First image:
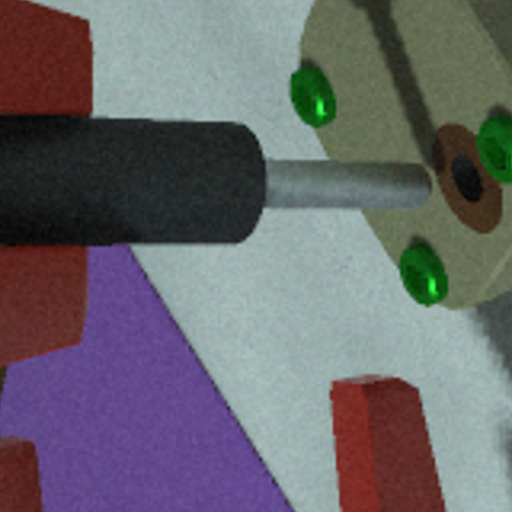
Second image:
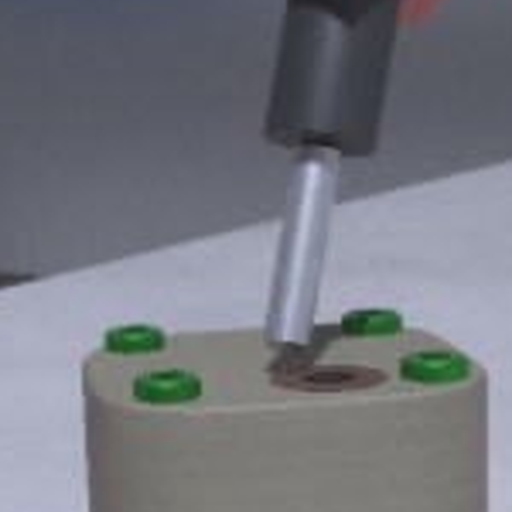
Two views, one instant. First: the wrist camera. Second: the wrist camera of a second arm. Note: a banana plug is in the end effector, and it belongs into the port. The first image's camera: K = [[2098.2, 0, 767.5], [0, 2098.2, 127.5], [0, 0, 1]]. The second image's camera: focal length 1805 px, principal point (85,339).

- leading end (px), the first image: (422,186)
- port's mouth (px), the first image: (467,178)
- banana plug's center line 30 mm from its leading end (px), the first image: (92,181)
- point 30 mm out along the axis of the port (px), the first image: (146,309)
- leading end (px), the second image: (284,350)
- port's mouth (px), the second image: (328,378)
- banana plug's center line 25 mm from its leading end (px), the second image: (332,64)
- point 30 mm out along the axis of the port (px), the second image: (319,16)
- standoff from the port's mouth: 2.2 mm
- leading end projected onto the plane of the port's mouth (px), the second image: (285,375)
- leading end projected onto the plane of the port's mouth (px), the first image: (443,177)
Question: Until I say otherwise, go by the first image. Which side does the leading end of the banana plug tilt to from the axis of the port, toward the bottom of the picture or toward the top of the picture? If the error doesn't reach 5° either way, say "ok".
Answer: down
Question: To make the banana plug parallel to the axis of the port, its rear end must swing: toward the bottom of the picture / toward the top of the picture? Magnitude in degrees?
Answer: down, 19°
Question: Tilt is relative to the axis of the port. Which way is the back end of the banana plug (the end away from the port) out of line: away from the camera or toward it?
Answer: Toward it
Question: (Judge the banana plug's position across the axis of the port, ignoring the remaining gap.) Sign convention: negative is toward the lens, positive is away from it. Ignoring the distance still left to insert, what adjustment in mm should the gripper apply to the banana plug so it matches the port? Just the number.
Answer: -3.7
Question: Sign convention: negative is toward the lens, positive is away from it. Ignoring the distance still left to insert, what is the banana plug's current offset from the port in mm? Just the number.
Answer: 3.7
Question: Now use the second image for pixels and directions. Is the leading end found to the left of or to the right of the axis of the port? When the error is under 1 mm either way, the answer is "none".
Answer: left
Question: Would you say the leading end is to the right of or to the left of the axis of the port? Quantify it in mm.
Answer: left, 3.6 mm
